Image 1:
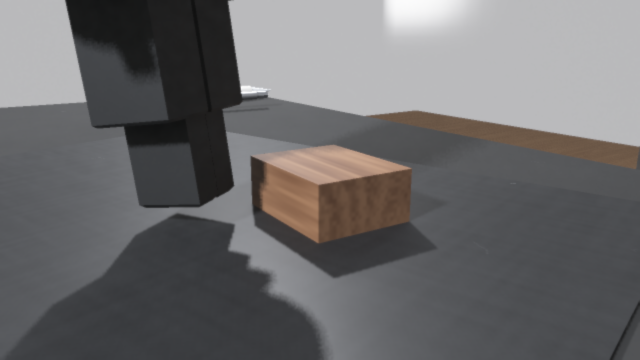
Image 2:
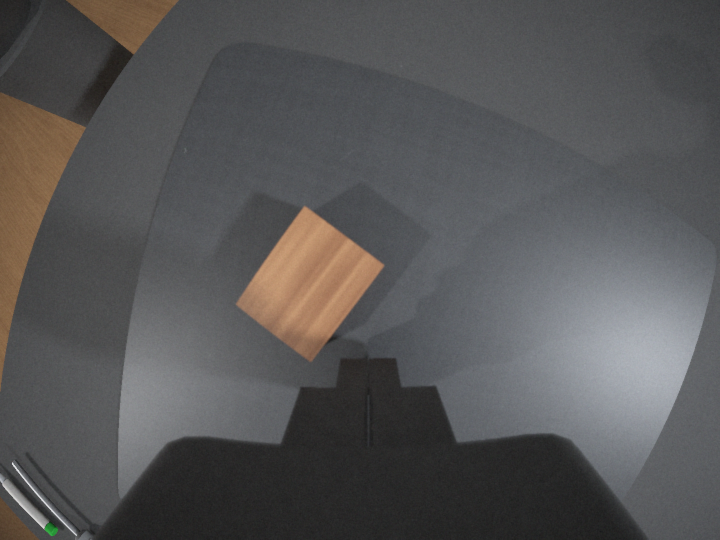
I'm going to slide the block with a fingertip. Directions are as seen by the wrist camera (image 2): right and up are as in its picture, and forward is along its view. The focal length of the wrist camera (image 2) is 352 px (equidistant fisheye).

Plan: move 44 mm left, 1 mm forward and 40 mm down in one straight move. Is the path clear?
Yes
